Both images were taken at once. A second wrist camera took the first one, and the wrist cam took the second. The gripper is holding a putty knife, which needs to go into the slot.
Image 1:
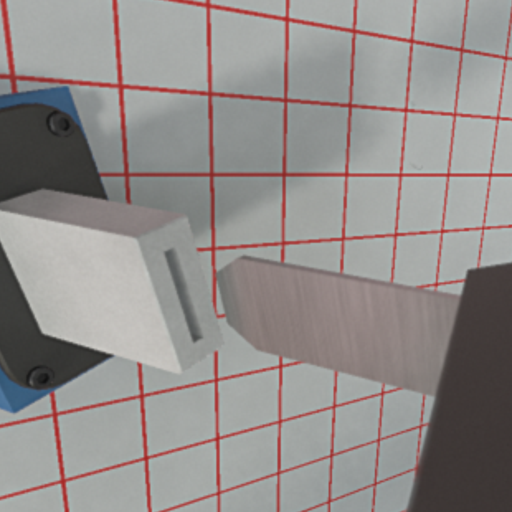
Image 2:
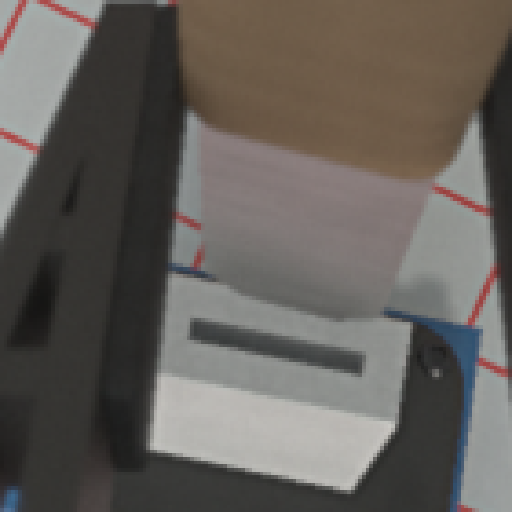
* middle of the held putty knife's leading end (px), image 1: (222, 297)
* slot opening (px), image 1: (184, 296)
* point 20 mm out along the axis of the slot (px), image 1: (257, 314)
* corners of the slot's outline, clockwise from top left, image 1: (163, 251), (175, 246), (203, 337), (193, 343)
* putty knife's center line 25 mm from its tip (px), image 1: (314, 318)
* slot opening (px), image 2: (276, 346)
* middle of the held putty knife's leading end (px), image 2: (290, 304)
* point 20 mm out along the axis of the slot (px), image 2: (290, 299)
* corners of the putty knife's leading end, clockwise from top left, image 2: (244, 288), (337, 313), (335, 321), (242, 295)
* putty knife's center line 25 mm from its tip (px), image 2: (301, 242)
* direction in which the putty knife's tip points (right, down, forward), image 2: [-0.07, 0.45, 0.89]
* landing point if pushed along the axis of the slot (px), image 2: (285, 321)
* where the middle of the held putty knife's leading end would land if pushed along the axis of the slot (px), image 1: (196, 291)
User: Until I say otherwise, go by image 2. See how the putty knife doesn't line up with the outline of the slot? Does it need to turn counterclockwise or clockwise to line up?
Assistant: counterclockwise
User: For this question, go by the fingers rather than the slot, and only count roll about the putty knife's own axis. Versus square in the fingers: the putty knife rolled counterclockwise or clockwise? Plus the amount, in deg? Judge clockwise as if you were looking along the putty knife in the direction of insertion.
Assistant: 14.4 deg clockwise
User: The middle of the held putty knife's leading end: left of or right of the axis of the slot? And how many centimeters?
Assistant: 0.01 cm right
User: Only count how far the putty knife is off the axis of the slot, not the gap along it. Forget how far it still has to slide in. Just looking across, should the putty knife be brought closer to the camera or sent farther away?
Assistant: closer
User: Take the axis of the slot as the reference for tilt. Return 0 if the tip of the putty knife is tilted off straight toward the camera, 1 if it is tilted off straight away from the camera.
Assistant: 1
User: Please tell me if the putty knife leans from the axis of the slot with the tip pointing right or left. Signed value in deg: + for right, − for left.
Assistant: 1.6
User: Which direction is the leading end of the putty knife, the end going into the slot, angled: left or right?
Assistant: right
